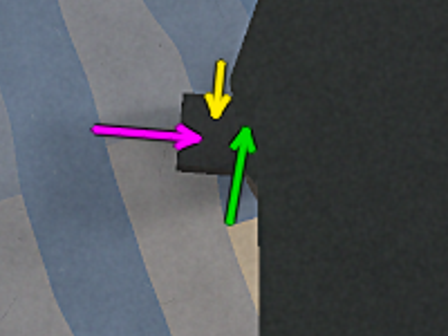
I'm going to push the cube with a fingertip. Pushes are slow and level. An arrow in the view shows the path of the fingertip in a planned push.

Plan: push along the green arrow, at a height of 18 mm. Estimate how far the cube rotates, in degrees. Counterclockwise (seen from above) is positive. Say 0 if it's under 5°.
42

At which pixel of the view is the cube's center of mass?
(214, 136)
